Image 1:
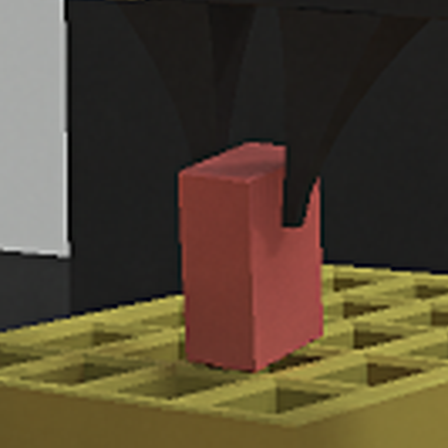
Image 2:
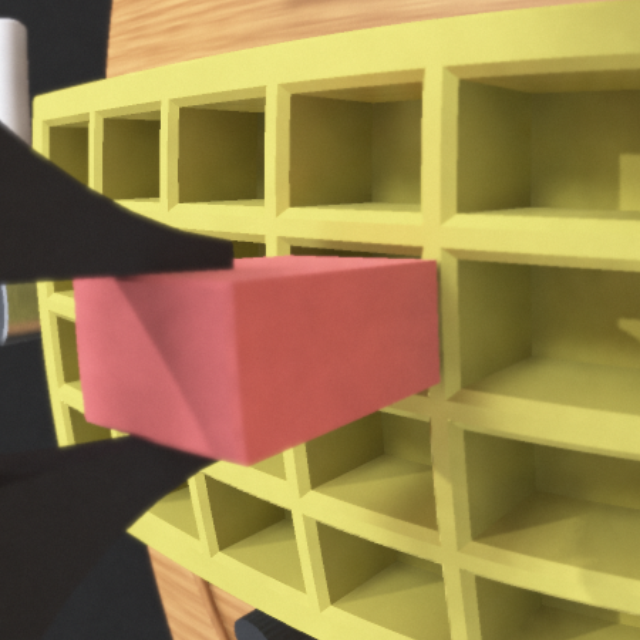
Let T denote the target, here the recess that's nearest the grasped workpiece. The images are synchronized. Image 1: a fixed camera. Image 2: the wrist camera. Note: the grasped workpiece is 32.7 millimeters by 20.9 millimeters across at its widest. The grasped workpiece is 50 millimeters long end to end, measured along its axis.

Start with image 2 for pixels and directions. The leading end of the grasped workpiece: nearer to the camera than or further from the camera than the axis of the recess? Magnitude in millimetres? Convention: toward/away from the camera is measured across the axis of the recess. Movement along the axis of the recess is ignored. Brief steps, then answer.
Image 2: tip at [360, 316], recess at [345, 312]
Image 1: tip at [255, 349], recess at [268, 357]
Let g be the gap along the axis, d the offset away from image 2's camera, and s the offset downward in image 2
s ≈ 1.3 mm
In image 2 it looks -2.5 mm out along the axis: 0.71 g + 0.71 d = -2.5
In image 1 it looks 1.9 mm out along the axis: 0.98 g + 0.17 d + 0.05 s = 1.9
Solving: g = 3.0 mm, d = -6.5 mm
Final answer: nearer, 6.5 mm
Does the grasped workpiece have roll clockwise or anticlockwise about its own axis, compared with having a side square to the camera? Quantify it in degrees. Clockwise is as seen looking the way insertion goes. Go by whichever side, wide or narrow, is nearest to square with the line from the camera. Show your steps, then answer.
Across its tip, its midline runs from [359, 262] to [363, 369]
Square to the camera, that would run from [349, 263] to [373, 368]
So it's rolled about 13° clockwise
Final answer: clockwise, 13°
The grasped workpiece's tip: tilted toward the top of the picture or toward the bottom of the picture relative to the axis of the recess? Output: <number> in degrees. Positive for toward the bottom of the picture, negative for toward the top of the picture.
1
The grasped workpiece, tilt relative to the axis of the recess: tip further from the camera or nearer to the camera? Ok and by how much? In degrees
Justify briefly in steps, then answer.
If it were straight, the grasped workpiece would be seen about 44° from end-on
It's seen about 35° from end-on
Its rear end leans 44 - 35 = 9° nearer to the camera, so its tip points further from the camera
Final answer: further, 9°
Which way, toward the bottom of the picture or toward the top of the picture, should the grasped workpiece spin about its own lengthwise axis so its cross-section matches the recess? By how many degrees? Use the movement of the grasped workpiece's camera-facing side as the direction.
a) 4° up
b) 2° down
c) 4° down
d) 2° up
b
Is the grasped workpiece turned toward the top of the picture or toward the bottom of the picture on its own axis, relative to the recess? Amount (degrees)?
up, 2°
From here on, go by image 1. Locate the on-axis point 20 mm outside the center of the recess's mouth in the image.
[268, 280]
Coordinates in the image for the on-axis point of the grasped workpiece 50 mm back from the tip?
[248, 160]
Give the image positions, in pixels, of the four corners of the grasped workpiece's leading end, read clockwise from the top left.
[191, 361], [256, 327], [319, 338], [254, 373]
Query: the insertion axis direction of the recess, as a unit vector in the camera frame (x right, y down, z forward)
[0.02, 0.99, 0.12]
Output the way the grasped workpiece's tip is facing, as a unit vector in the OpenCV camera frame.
[0.07, 0.96, 0.26]
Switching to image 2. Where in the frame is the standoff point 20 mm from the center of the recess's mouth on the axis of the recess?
[266, 331]
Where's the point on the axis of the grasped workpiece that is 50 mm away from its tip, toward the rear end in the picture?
[145, 361]
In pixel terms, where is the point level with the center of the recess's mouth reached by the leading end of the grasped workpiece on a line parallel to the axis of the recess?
[371, 313]
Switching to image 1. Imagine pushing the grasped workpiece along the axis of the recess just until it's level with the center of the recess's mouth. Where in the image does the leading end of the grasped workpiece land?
[255, 361]
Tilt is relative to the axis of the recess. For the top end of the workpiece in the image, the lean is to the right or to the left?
left
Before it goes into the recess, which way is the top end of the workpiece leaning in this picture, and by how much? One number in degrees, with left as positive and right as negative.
2°
